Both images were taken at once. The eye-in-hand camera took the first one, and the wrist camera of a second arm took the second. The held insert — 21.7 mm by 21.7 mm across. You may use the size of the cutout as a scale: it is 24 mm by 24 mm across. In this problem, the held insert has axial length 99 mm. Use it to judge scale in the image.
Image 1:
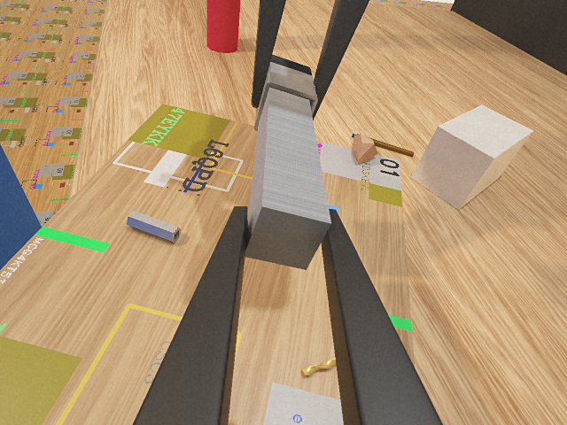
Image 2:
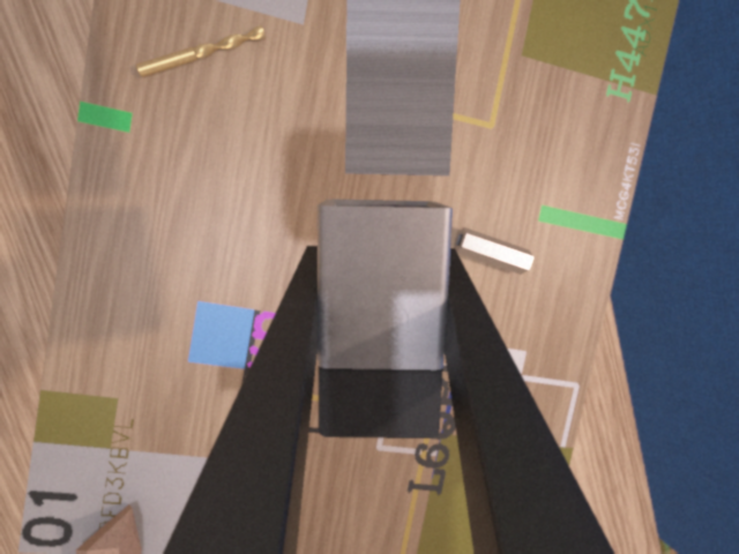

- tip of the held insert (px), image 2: (394, 174)
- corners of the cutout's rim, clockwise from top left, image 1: (270, 87), (312, 100), (298, 139), (258, 127)
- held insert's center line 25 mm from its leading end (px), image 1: (283, 133)
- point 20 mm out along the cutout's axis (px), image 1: (285, 130)
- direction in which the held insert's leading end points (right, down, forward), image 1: [-0.01, -0.63, 0.78]
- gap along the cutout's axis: 6.7 mm
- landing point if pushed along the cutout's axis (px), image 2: (393, 204)
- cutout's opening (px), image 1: (285, 114)
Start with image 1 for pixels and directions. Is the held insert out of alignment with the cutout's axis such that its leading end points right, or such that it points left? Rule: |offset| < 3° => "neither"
neither
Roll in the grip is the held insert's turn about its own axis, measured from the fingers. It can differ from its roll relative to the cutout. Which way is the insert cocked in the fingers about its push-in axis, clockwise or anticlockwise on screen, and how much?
clockwise, 16°
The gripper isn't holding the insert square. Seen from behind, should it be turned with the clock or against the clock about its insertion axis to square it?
It should be turned against the clock.
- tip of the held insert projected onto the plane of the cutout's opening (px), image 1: (283, 107)
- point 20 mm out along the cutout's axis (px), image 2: (385, 115)
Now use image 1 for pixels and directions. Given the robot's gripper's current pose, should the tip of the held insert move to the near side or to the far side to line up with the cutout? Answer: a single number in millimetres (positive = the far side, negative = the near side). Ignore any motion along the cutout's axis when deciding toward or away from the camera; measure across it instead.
3.9
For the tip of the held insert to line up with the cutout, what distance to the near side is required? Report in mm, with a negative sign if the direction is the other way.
-3.9
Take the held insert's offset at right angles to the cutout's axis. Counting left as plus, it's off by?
1.1 mm
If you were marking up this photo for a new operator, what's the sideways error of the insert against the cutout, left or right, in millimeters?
Left, 1.1 mm
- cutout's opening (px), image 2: (382, 203)
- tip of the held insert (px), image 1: (283, 112)
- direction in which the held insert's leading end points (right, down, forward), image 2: [-0.02, 0.98, 0.22]
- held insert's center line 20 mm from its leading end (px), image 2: (397, 81)
